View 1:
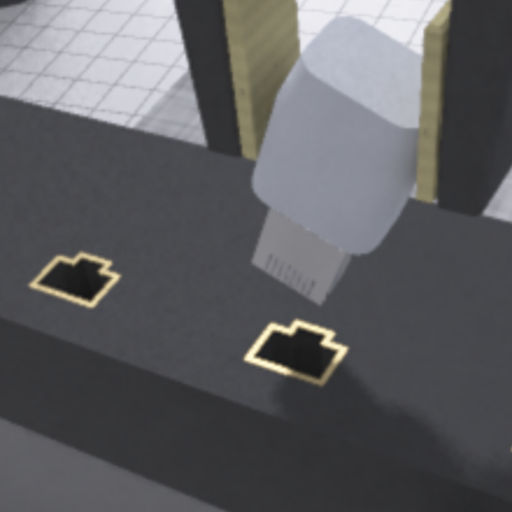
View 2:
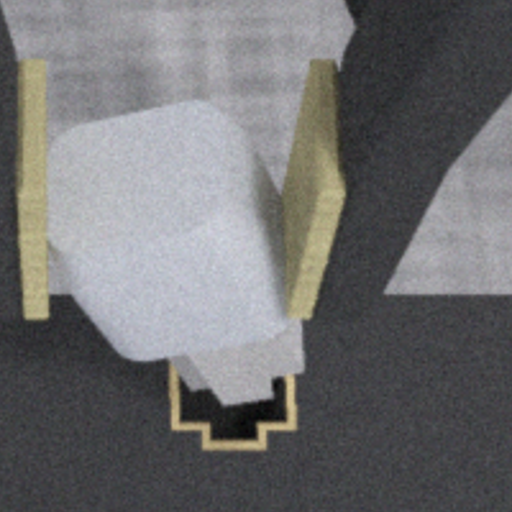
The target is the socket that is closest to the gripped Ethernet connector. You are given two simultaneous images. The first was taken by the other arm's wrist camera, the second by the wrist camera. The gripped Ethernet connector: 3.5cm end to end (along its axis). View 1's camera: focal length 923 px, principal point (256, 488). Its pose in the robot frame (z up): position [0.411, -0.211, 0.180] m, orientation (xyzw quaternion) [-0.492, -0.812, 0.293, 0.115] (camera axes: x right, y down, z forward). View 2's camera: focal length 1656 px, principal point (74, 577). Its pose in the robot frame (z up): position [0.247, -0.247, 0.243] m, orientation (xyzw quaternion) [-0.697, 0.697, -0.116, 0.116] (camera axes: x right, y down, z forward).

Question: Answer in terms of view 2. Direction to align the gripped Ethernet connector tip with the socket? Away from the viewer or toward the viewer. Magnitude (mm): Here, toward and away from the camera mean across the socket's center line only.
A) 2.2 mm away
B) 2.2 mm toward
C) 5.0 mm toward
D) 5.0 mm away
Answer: A
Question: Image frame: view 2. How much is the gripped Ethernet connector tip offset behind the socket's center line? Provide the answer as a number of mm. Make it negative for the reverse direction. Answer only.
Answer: -2.2
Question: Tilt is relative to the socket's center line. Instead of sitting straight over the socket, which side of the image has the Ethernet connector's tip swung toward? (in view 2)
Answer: Right
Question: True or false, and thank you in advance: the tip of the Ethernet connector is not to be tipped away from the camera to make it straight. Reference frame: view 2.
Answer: True
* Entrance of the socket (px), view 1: (295, 353)
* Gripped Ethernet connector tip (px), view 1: (296, 271)
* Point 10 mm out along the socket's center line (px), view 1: (291, 305)
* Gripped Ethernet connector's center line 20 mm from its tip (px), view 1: (338, 168)
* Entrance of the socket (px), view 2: (232, 394)
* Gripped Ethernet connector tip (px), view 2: (246, 352)
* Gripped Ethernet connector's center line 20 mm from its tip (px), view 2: (187, 260)
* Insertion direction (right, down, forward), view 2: [0.00, 0.32, 0.95]
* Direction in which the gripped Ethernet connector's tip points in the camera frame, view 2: [0.36, 0.30, 0.88]
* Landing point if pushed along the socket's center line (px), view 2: (233, 413)
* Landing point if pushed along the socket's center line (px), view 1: (302, 344)
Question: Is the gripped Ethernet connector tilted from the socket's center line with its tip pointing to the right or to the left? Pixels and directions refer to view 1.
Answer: Left
